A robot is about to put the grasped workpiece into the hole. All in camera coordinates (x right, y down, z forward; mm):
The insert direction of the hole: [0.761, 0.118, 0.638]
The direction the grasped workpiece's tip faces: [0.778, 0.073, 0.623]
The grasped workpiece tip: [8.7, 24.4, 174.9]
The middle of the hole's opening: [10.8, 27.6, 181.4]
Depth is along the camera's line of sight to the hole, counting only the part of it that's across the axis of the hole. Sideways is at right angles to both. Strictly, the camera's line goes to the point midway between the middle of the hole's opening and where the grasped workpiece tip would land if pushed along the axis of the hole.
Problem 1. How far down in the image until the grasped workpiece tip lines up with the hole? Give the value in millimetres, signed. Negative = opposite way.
2.1

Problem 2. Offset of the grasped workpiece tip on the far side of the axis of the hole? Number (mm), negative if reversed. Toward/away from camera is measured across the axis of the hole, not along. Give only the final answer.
-3.8

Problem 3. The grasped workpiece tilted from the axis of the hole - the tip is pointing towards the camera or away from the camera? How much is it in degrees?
towards, 1 degree

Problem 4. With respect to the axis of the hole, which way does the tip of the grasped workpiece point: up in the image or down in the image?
up
